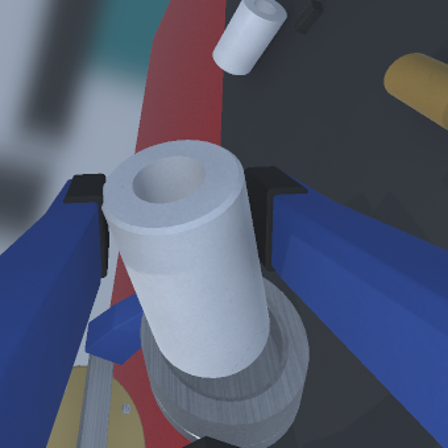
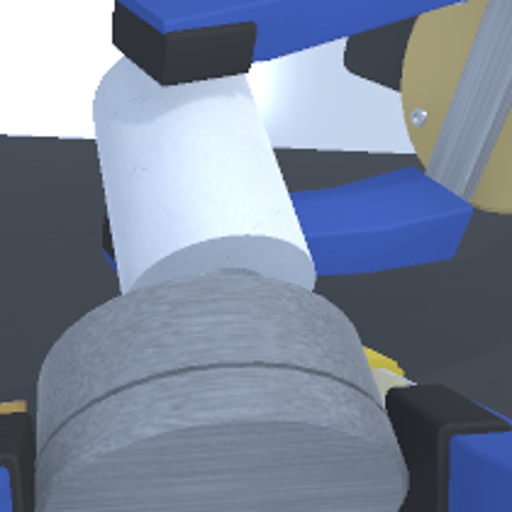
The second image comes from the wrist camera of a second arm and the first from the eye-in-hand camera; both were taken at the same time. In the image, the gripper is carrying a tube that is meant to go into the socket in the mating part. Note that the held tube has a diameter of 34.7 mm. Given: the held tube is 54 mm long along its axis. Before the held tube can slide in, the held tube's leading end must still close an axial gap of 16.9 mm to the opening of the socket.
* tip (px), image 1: [208, 318]
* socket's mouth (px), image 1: [220, 330]
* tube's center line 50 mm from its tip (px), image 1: [171, 191]
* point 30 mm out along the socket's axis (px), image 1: [218, 275]
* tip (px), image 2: [219, 298]
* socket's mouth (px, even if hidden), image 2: [199, 389]
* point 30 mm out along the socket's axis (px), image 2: [180, 265]
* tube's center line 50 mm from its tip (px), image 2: [172, 114]
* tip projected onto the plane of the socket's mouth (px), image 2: [235, 373]
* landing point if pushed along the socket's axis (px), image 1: [210, 347]
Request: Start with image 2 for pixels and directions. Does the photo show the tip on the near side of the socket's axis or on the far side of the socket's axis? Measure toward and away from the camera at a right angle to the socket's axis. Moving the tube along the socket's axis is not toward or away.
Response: near side
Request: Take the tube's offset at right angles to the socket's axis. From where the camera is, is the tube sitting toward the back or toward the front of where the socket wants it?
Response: front
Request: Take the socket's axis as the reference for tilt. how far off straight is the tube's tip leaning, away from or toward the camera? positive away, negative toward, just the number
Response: +9°
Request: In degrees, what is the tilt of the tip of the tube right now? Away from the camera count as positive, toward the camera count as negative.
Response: +9°
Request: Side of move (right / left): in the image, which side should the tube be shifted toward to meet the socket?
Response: Left
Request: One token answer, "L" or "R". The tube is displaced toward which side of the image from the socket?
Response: R
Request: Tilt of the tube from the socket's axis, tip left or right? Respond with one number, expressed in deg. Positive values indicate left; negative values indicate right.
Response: -3
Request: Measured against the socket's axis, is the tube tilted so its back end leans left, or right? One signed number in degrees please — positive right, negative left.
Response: -3
